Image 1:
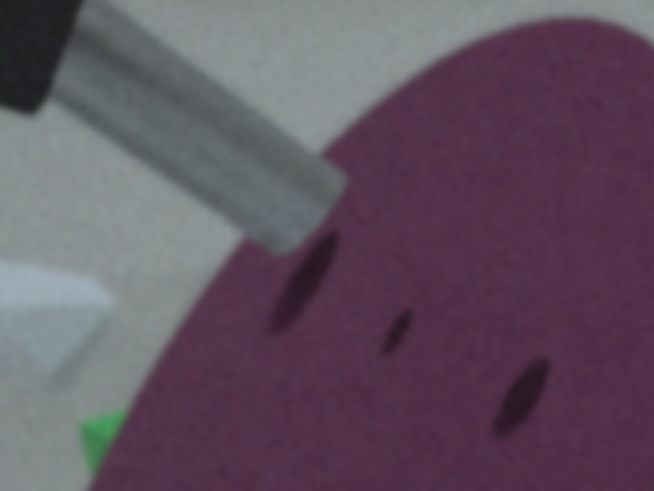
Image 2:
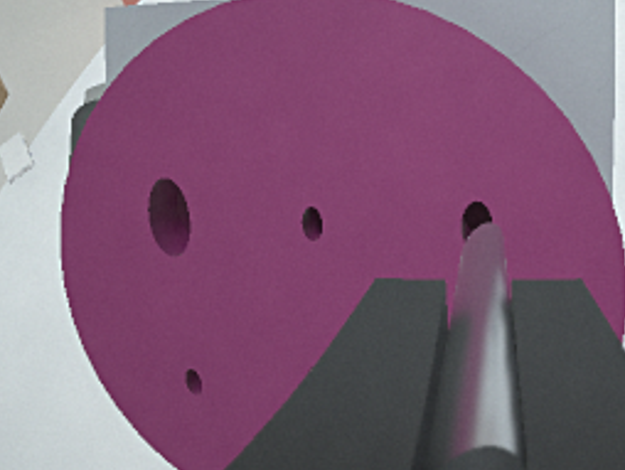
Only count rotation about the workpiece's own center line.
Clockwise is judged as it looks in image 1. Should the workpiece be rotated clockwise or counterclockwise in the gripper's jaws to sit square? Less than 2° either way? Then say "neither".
counterclockwise

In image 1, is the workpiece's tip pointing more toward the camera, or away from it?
away
